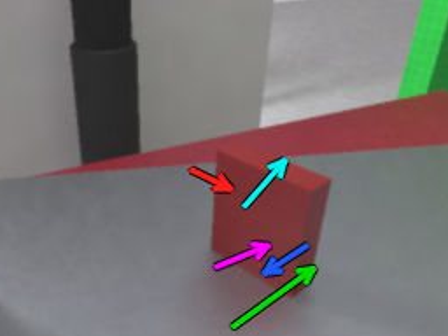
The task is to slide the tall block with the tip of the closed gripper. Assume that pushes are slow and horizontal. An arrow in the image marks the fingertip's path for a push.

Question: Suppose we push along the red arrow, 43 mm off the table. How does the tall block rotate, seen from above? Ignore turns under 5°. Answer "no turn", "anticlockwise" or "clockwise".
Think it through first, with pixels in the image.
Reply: The push goes from [191, 169] to [230, 188].
In the image, it goes mostly right.
The center of mass is at [263, 218]. Projected to the push's height, it's at [265, 206].
The push's line passes through the center of mass.
Pushing right, through the center of mass, slides it with almost no turn.
Answer: no turn
